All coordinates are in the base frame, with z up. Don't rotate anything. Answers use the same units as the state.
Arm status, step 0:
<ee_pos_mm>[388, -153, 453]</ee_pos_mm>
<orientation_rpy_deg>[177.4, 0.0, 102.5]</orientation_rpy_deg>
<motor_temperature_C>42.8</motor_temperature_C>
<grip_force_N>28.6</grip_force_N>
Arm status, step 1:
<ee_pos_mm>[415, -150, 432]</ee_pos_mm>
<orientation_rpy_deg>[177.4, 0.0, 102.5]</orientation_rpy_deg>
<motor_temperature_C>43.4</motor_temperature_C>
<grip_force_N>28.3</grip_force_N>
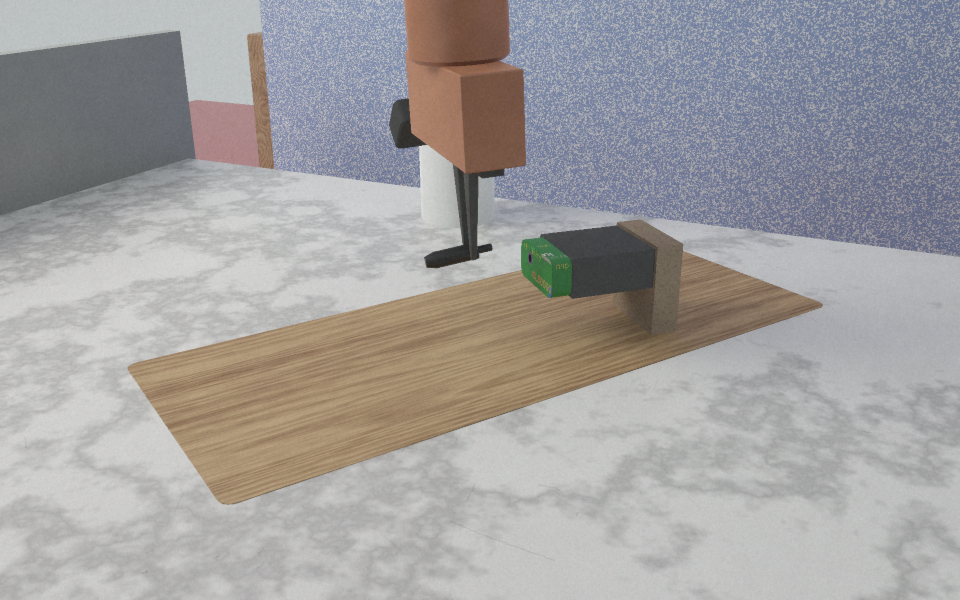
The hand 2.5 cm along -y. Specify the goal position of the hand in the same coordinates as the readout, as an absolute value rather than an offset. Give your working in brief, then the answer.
Now at [415, -150, 432]
Move by [0, -25, 0]
x: 415 + 0 = 415
y: -150 - 25 = -175
z: 432 + 0 = 432
=> [415, -175, 432]
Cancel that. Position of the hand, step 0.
[388, -153, 453]
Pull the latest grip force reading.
28.3 N
